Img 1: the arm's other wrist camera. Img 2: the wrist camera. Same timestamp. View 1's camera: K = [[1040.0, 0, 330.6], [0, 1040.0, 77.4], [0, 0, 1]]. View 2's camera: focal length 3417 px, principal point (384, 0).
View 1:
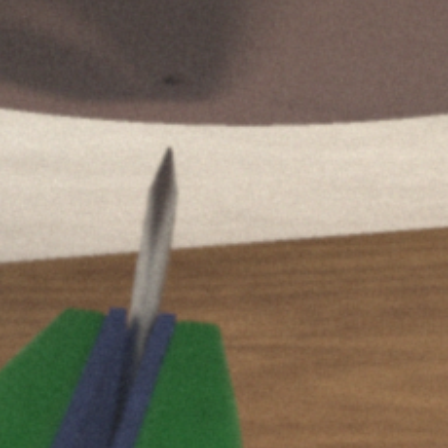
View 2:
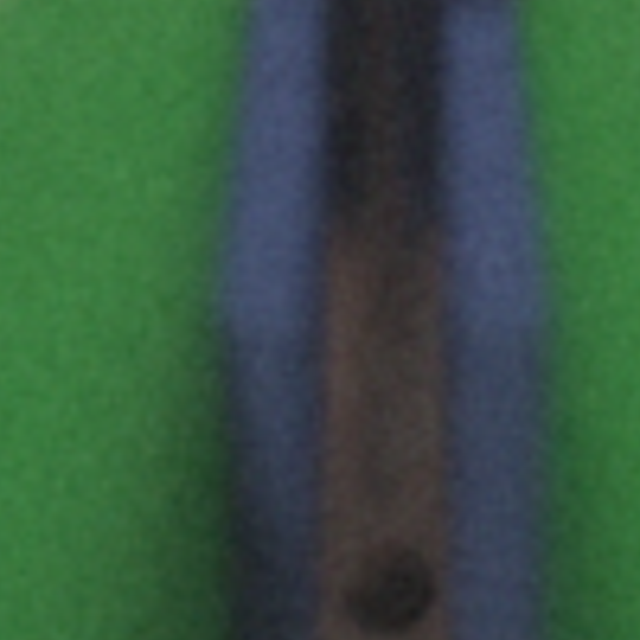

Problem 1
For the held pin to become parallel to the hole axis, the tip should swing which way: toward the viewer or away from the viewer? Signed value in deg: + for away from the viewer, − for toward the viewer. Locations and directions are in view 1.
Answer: 1
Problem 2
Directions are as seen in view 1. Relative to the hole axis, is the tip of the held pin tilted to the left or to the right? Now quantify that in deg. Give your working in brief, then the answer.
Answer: Tip at (169, 147)
20 mm back along its center line: (148, 298)
If it were straight, that would be at (165, 298)
The difference has a component of 17.0 px to the left
At about 7.79 px/mm, that's 17.0 / 7.79 = 2.2 mm
Its back end leans asin(2.2 / 20) = 6° that way, so its tip points to the right
=> Right, 6 degrees
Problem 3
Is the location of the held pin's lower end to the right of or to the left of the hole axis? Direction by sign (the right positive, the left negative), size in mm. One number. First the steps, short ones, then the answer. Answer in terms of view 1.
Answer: Tip at (169, 147), hole at (177, 81)
Gap along the axis ≈ 9.1 mm
Pushed straight in, it lands at (171, 81)
Its miss has a component of 5.5 px to the left
Scale that way ≈ 7.4 px/mm
Offset = 5.5 / 7.4 = 0.7 mm
=> -0.7
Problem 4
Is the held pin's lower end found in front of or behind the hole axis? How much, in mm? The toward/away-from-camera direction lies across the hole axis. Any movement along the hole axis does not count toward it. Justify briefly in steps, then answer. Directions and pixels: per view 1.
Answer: View 1: tip at (169, 147), hole at (177, 81)
View 2: tip at (384, 501), hole at (389, 589)
Let g be the gap along the axis, d the offset away from view 1's camera, and s the offset to the right in view 1
s ≈ -0.7 mm
In view 1 it looks 8.9 mm out along the axis: 0.97 g + 0.23 d = 8.9
In view 2 it looks 3.7 mm out along the axis: 0.42 g + 0.84 d + 0.34 s = 3.7
Solving: g = 9.1 mm, d = 0.1 mm
=> Behind, 0.1 mm
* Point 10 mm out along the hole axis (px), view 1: (175, 153)
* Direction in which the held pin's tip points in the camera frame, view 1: [0.10, -0.97, 0.23]
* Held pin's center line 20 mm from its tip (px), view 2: (384, 272)
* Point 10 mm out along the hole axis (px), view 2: (364, 493)
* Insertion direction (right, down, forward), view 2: [0.11, 0.56, 0.82]
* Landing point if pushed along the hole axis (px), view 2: (406, 588)
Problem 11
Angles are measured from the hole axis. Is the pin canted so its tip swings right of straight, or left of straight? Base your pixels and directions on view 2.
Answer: Left
